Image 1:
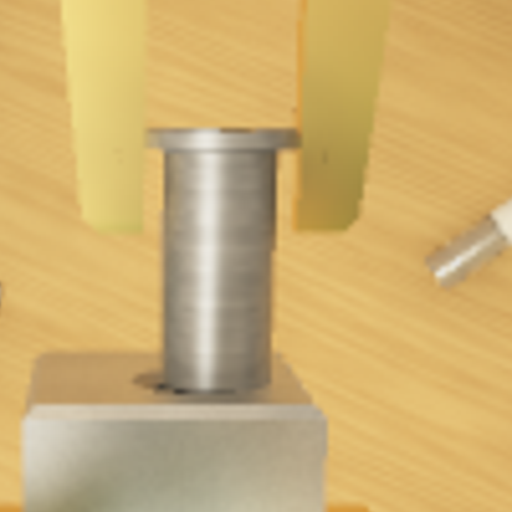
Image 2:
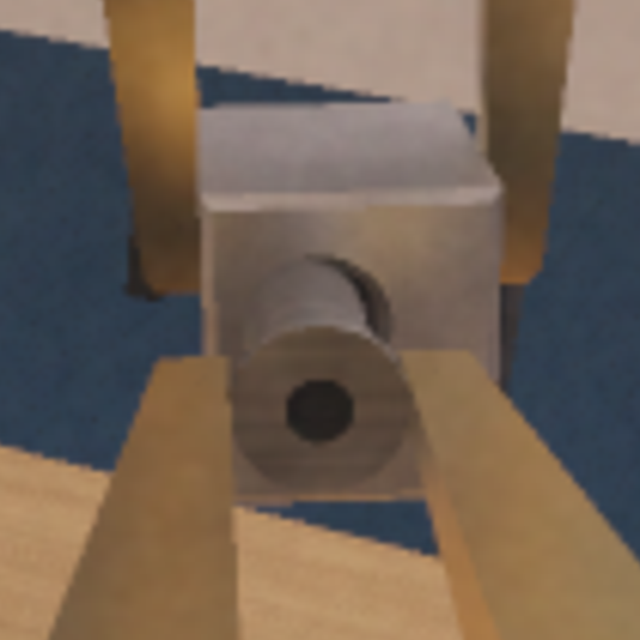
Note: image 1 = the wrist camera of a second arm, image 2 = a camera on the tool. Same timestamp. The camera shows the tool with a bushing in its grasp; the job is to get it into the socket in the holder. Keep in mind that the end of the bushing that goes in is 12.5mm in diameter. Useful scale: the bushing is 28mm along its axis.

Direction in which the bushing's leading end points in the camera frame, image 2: [-0.02, -0.35, 0.94]
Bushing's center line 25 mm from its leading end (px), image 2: x=318, y=400
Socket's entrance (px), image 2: x=319, y=326
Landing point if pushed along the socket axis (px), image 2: x=303, y=315

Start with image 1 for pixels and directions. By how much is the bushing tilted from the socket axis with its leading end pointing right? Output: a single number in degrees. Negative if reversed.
0
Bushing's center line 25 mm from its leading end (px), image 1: x=220, y=156
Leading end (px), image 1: x=215, y=381
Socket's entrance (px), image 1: x=200, y=380
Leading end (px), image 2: x=303, y=315

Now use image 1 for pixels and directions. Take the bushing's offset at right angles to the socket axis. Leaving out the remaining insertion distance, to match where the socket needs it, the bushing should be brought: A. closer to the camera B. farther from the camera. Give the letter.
B

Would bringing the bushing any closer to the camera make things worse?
Yes
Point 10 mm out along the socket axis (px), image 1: x=201, y=293
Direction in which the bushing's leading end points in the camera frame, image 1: [0.00, 0.97, 0.26]
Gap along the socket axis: 0.1 mm
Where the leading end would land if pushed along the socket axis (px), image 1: x=215, y=383
